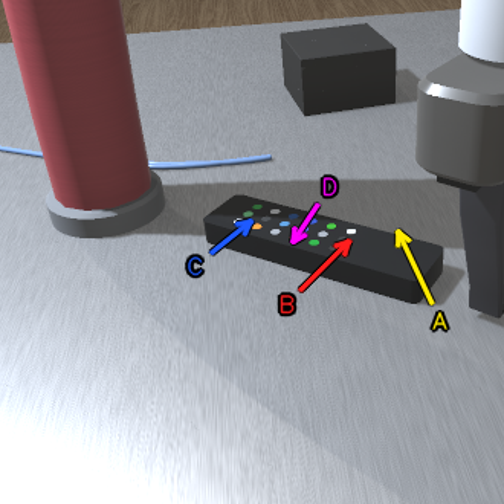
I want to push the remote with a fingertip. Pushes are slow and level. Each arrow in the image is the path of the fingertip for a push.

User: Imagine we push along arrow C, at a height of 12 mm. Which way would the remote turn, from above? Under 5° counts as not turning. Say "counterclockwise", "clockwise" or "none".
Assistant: clockwise
